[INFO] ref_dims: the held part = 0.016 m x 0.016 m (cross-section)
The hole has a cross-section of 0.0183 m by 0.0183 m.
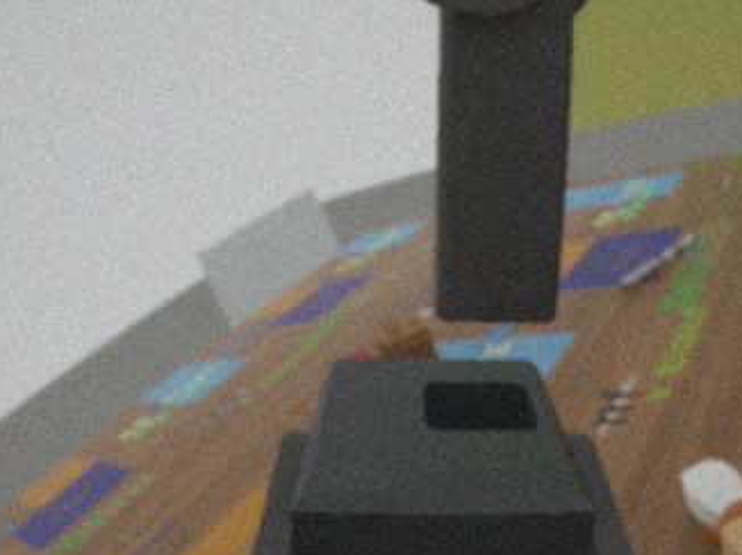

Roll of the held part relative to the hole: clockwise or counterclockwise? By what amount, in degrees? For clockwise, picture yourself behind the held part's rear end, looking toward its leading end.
1° clockwise
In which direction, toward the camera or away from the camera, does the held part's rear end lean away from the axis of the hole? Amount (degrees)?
0°
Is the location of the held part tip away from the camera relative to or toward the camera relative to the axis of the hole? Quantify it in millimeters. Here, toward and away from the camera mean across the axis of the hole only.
11 mm toward
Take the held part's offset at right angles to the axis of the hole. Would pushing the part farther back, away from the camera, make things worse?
No
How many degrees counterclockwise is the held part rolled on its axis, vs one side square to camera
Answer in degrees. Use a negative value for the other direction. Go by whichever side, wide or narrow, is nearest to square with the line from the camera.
6
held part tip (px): (491, 304)
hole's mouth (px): (478, 404)
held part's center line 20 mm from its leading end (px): (497, 160)
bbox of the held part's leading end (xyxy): [436, 287, 553, 324]
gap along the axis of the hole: 21 mm
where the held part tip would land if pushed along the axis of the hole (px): (483, 438)
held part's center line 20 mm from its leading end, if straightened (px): (497, 160)
